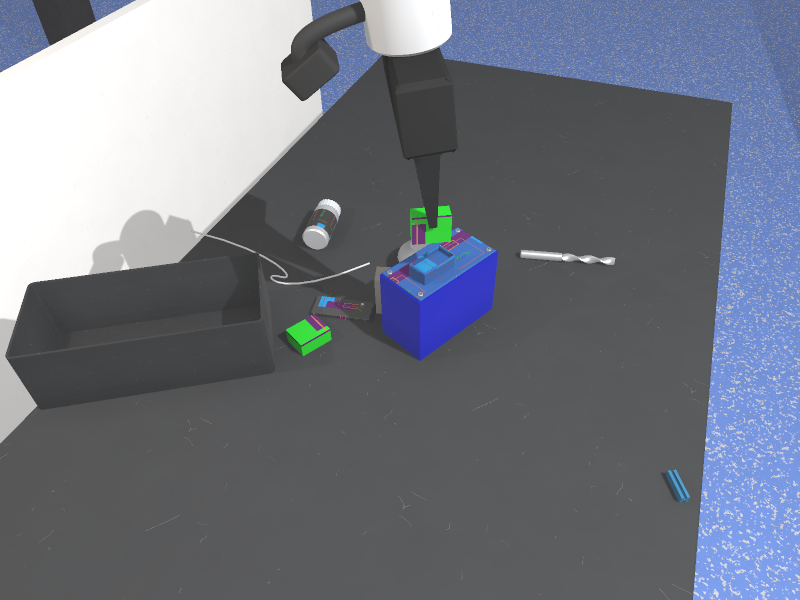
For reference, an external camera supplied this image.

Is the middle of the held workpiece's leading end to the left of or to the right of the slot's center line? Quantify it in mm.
2 mm left

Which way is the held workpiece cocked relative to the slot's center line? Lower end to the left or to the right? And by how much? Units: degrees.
0 degrees

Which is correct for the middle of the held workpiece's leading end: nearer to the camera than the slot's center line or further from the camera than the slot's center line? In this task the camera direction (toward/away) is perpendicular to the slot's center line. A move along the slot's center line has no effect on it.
nearer

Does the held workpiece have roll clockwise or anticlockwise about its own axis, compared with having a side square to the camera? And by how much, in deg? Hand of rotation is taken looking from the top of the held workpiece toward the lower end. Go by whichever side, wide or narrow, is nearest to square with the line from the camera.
9 degrees anticlockwise

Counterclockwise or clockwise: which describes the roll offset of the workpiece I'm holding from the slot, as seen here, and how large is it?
Clockwise, 36°.
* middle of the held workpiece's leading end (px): [430, 237]
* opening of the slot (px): [432, 259]
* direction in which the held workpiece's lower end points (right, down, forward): [0.02, 0.72, 0.69]
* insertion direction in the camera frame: [0.02, 0.72, 0.69]
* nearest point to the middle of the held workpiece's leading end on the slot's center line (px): [432, 235]
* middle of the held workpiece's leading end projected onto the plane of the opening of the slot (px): [429, 260]
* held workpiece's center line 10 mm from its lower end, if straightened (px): [430, 229]
